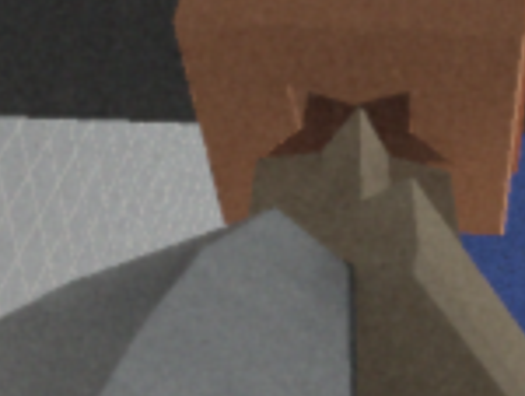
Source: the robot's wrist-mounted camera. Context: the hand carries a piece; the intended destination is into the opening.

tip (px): x=351, y=190
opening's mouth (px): x=355, y=142
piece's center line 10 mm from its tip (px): x=351, y=257
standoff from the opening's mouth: 6.1 mm
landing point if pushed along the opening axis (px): x=355, y=142
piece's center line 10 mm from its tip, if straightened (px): x=342, y=279
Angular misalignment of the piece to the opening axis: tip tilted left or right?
left
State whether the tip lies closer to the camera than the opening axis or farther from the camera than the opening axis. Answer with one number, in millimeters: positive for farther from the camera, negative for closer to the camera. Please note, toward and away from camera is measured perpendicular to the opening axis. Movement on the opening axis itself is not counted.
0.0
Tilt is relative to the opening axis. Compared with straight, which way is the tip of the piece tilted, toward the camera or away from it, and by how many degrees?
Away from the camera, 19°
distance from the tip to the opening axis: 0.0 mm
